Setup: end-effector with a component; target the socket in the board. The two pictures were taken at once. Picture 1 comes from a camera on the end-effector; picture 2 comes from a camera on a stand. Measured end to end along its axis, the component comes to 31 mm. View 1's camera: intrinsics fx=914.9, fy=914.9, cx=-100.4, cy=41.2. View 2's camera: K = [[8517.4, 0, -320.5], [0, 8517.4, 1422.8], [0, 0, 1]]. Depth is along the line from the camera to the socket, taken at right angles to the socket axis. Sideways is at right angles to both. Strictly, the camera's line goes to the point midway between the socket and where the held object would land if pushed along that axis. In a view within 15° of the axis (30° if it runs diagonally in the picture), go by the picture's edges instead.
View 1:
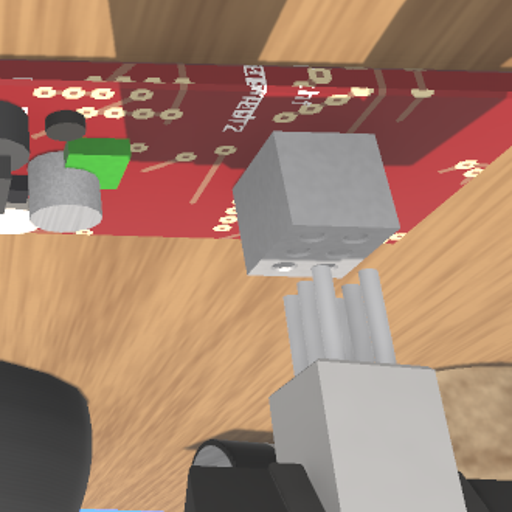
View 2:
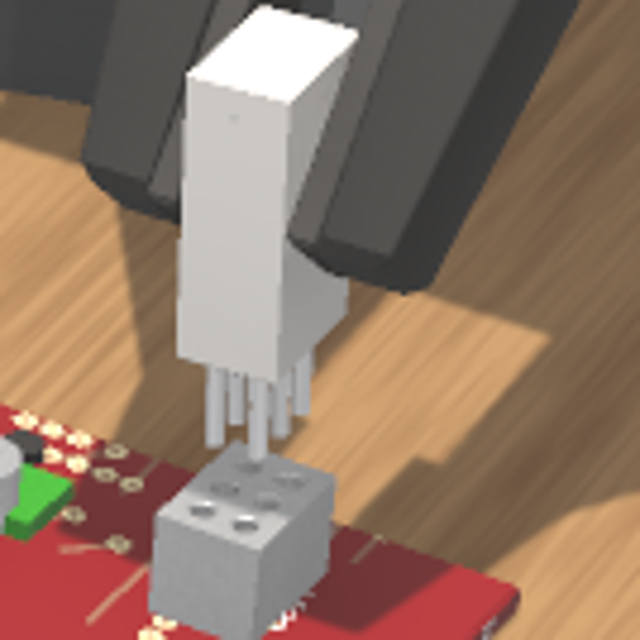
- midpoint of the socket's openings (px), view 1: (318, 253)
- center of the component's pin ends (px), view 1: (328, 284)
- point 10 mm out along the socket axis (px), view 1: (345, 374)
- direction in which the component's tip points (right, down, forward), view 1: [0.09, -0.83, 0.55]
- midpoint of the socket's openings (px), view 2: (247, 495)
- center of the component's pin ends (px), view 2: (257, 426)
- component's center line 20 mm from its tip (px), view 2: (268, 184)
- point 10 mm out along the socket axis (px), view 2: (258, 377)
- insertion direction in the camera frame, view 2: [-0.04, 0.78, 0.63]
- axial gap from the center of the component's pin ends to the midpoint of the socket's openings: 0.0038 m
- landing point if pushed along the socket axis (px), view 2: (252, 471)
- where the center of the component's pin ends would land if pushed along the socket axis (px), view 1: (318, 239)
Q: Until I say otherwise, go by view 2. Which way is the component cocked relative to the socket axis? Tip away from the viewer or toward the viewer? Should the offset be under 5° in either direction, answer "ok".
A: ok
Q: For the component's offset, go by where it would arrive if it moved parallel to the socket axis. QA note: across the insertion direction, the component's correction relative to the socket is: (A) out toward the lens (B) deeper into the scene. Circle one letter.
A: A
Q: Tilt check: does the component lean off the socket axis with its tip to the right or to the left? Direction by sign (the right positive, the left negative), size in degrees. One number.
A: 3
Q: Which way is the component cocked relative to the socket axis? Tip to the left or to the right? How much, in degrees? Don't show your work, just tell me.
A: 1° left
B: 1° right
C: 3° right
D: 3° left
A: C
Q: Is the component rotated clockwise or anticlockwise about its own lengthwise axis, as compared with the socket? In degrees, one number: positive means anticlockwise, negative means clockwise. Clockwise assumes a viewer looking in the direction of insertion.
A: 1
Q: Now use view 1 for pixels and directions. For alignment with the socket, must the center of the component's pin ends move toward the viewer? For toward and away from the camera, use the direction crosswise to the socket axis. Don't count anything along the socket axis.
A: no
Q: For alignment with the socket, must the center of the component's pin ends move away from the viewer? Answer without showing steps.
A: yes
